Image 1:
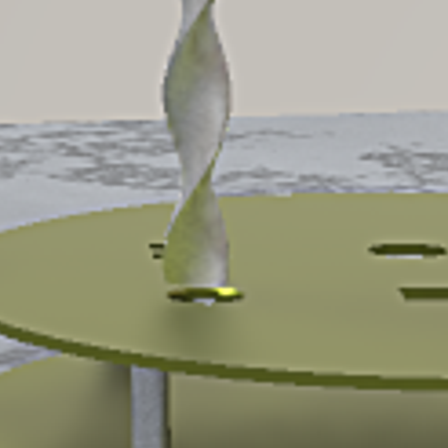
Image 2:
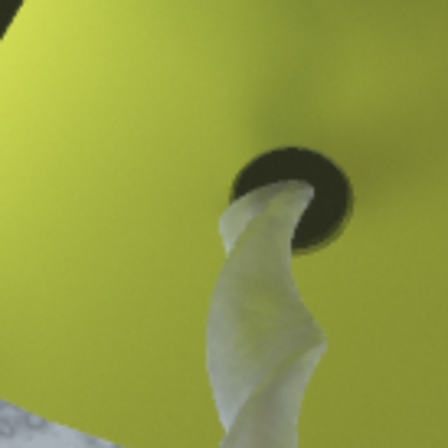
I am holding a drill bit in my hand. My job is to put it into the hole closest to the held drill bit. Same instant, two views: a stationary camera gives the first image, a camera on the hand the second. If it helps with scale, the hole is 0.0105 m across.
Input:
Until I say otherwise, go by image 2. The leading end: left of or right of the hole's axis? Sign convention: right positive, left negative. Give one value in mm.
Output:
-2
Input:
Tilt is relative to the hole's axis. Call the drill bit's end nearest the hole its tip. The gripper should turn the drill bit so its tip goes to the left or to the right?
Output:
So the tip goes to the right.
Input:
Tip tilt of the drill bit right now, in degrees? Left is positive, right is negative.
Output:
+1.8°
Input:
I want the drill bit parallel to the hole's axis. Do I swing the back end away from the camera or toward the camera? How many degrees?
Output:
Toward, 0.8°
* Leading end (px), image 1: (196, 283)
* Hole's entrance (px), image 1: (205, 295)
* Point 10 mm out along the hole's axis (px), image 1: (205, 225)
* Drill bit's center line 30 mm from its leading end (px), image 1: (197, 74)
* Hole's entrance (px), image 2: (291, 202)
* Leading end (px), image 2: (265, 208)
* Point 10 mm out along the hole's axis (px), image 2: (290, 259)
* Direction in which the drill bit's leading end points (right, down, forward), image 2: [0.02, -0.63, 0.77]
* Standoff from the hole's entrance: 1 mm
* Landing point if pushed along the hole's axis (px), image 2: (266, 201)
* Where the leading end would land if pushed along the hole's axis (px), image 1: (196, 292)
